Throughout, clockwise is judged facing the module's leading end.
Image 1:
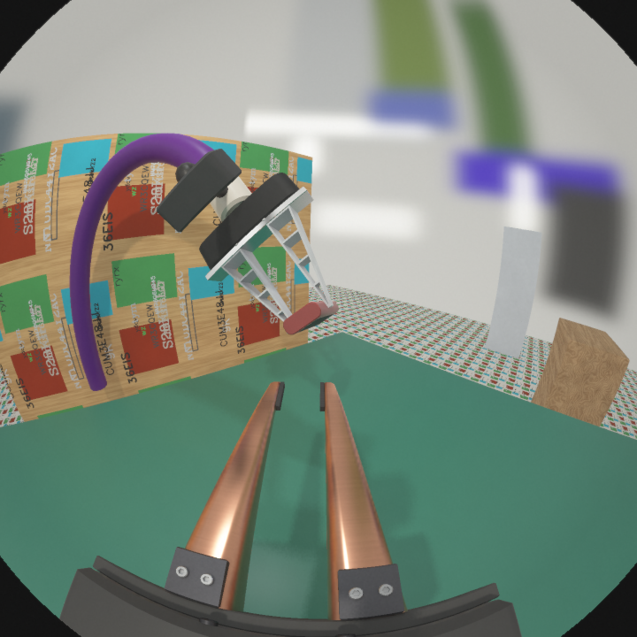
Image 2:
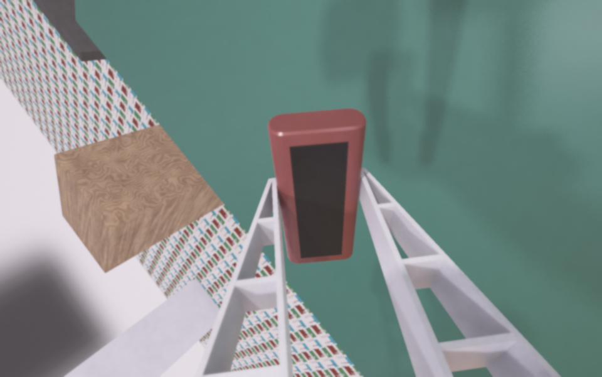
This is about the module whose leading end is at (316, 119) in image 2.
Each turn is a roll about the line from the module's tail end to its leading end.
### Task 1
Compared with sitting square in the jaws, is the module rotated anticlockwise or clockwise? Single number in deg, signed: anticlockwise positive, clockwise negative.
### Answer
-2
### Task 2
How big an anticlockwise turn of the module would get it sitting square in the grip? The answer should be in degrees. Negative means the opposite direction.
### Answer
2
